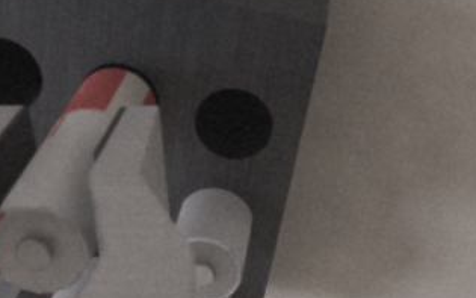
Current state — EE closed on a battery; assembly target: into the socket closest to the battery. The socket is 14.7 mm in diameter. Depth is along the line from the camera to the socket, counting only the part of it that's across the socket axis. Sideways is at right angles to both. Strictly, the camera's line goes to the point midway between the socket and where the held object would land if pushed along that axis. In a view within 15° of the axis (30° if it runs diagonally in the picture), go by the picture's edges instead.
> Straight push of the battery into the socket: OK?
Yes. It's lined up and straight, so slide it straight in.
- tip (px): [117, 104]
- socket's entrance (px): [119, 100]
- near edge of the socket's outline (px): [136, 68]
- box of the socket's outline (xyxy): [79, 63, 159, 135]
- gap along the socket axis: 1.7 mm
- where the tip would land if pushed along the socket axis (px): [119, 100]
